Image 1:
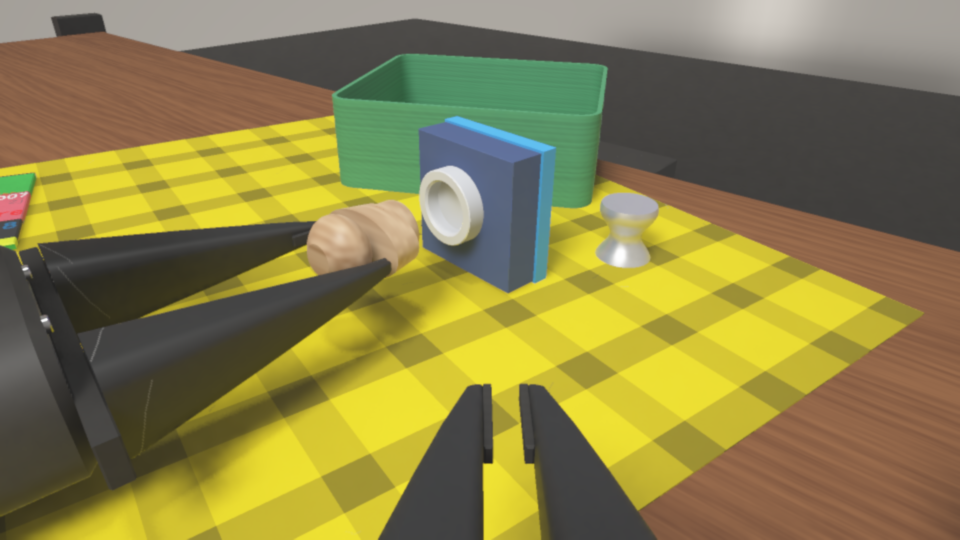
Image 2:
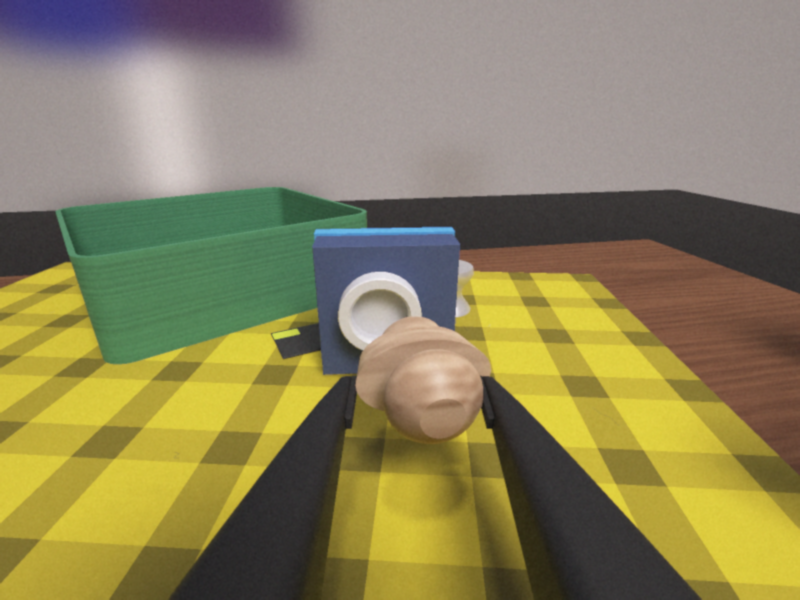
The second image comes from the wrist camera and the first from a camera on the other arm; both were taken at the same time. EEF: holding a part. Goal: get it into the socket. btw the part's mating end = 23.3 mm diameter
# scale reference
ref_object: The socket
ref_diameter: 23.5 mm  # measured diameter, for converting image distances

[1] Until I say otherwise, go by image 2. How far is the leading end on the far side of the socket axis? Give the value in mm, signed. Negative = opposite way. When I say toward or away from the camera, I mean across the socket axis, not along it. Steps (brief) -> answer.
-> Image 2: leading end at [411, 346], socket at [380, 317]
Image 1: leading end at [399, 227], socket at [443, 208]
Let g be the gap along the axis, d the offset away from image 2's camera, and s the offset to the right in image 2
s ≈ 9.9 mm
In image 2 it looks 10.4 mm out along the axis: 0.44 g + 0.9 d - 0.06 s = 10.4
In image 1 it looks 18.8 mm out along the axis: 0.81 g + 0.24 d - 0.54 s = 18.8
Solving: g = 30.6 mm, d = -2.8 mm
Answer: -2.8
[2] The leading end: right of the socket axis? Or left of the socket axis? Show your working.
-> Leading end at [411, 346], socket at [380, 317]
Gap along the axis ≈ 30.7 mm
Pushed straight in, it lands at [403, 308]
Its miss has a component of 24.4 px right
Scale that way ≈ 2.46 px/mm
Offset = 24.4 / 2.46 = 9.9 mm
Answer: right
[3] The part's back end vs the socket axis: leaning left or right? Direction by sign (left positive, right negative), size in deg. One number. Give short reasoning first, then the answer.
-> Leading end at [411, 346]
30 mm back along its center line: [434, 398]
If it were straight, that would be at [421, 402]
The difference has a component of 12.6 px right
At about 3.67 px/mm, that's 12.6 / 3.67 = 3.4 mm
Its back end leans asin(3.4 / 30) = 7° that way, so its leading end points left
Answer: -7
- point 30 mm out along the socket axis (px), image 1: [387, 228]
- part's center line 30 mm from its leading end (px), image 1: [338, 252]
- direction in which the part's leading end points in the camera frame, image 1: [0.64, -0.34, 0.69]
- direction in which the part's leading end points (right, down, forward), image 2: [-0.19, -0.37, 0.91]
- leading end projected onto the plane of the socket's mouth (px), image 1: [457, 207]
